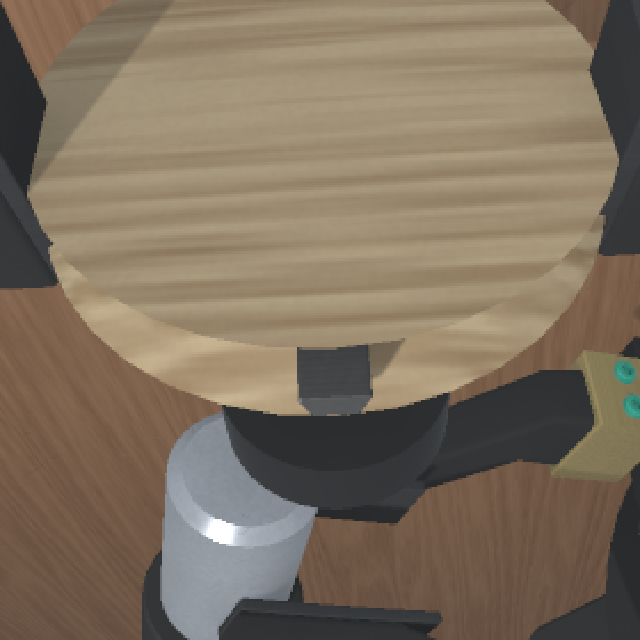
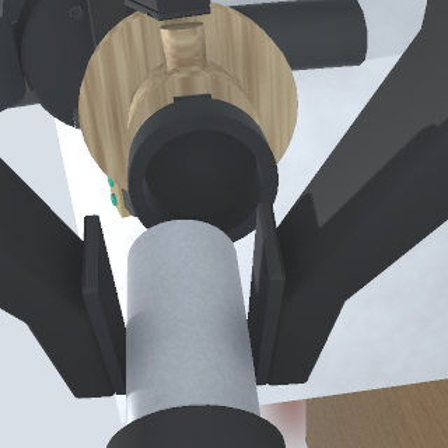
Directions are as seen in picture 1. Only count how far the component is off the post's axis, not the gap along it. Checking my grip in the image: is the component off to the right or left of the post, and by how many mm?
Right, 9.8 mm

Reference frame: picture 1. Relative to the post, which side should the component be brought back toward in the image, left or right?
Left

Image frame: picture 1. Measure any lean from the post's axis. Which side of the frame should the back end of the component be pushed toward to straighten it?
Right

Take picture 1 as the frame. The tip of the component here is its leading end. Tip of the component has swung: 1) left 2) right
2

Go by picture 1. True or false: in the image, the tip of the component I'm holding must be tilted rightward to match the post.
False

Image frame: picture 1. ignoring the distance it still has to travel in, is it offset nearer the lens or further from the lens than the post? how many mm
further from the lens, 7.8 mm

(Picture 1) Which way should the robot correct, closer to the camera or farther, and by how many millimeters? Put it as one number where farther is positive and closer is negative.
-7.8 mm

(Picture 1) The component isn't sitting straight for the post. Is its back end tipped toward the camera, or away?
Toward

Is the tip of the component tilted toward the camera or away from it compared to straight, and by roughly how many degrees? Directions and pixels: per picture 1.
Away from the camera, 3°

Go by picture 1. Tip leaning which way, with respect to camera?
Away from the camera.
